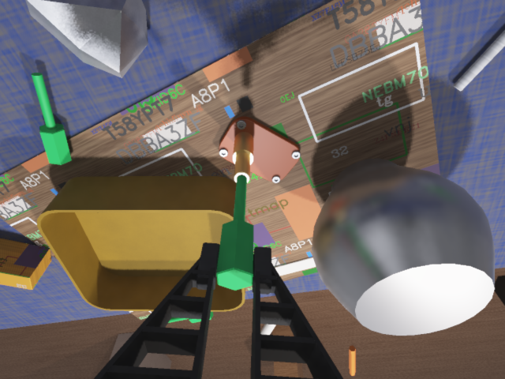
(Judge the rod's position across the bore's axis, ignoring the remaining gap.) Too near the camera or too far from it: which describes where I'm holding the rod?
Too near the camera.
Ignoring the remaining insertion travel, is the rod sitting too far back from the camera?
No.
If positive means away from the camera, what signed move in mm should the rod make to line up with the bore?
+7.1 mm
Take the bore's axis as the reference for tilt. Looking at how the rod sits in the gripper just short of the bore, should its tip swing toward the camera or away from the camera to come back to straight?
Its tip should swing 3° away from the camera.
